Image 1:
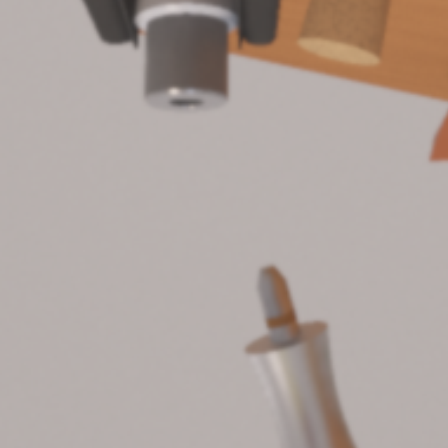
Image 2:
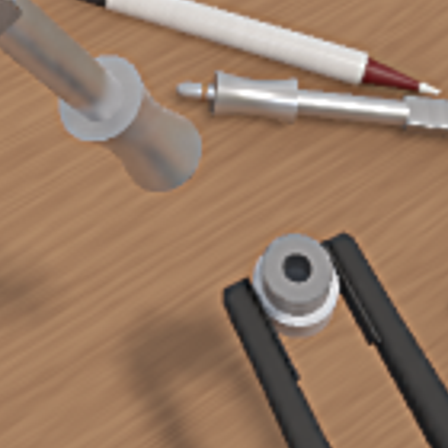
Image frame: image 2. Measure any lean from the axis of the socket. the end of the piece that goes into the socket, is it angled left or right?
right

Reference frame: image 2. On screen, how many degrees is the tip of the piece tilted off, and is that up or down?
3°, down

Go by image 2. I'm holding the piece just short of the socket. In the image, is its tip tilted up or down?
Down

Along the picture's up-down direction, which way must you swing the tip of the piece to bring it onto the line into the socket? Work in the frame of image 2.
Upward

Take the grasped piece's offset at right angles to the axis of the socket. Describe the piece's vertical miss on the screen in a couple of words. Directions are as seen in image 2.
Too far up

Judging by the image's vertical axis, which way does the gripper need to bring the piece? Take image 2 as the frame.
Down

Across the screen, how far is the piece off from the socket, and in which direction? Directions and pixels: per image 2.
16.6 mm to the left

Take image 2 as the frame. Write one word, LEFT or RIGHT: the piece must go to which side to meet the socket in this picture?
RIGHT

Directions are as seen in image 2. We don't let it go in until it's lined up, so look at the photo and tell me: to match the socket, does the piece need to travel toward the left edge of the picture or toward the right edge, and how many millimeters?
Toward the right edge, 16.6 mm
